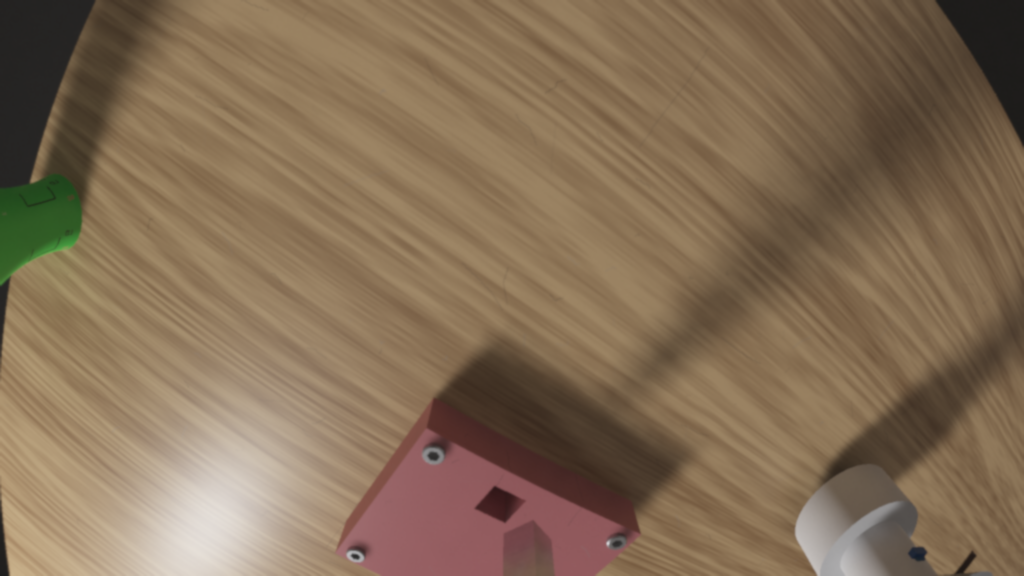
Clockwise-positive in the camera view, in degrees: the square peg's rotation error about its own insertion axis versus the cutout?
23°
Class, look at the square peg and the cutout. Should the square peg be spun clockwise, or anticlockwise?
anticlockwise
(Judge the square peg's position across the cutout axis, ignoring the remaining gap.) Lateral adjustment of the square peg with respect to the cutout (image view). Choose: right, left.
Left
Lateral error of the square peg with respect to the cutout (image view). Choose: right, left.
Right
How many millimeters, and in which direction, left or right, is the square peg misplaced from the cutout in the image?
7.3 mm, right
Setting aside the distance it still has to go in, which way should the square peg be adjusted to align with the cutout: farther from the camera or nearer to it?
Nearer
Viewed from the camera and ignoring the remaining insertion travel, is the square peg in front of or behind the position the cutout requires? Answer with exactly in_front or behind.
behind
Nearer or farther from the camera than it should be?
farther
